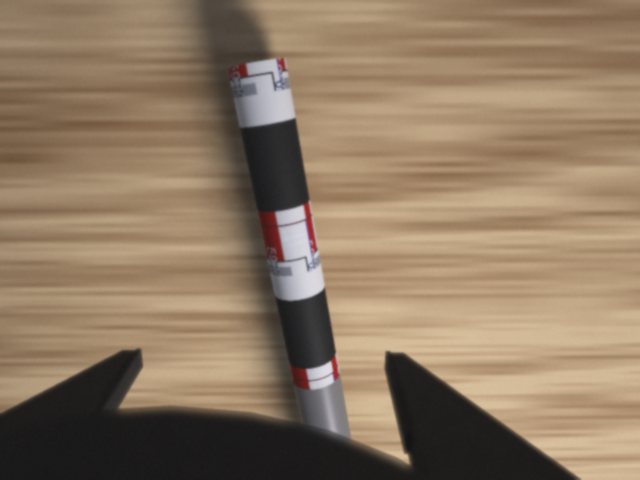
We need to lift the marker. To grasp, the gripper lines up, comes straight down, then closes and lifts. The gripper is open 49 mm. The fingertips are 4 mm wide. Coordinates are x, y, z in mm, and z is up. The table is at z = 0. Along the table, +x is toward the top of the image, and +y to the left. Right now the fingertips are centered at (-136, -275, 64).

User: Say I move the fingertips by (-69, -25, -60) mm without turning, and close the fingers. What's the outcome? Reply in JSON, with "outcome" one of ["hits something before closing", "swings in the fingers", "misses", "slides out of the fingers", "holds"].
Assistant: {"outcome": "holds"}
